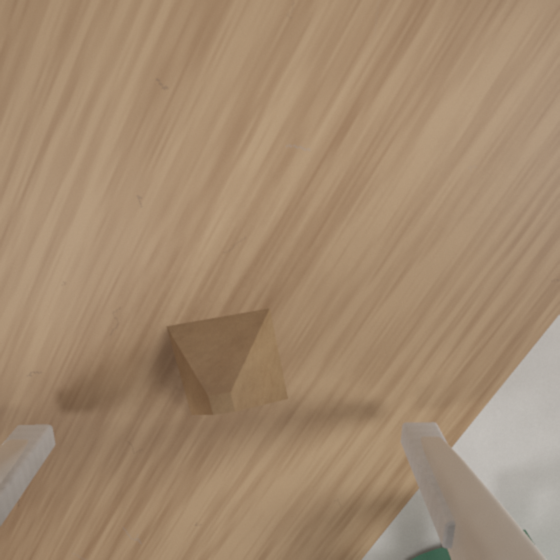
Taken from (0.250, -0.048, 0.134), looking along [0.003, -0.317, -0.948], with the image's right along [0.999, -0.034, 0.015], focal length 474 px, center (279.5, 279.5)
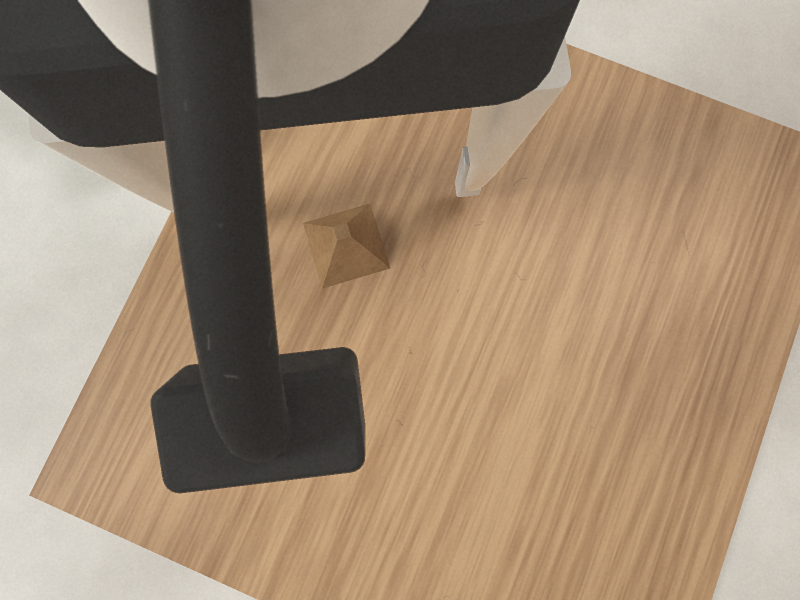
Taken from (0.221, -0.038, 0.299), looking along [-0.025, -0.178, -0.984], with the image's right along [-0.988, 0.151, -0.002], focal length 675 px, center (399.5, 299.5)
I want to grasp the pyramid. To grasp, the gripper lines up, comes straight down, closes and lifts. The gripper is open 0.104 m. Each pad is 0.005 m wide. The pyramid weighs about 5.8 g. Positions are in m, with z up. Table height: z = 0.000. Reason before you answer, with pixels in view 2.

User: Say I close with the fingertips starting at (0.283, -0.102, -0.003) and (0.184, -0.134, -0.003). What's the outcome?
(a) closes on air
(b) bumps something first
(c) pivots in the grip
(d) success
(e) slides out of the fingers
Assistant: Open fingertips: (244, 302) and (446, 203)
Their height above the table: -0.003 m
Way in: a finger hits the table at (220, 306).
Answer: b
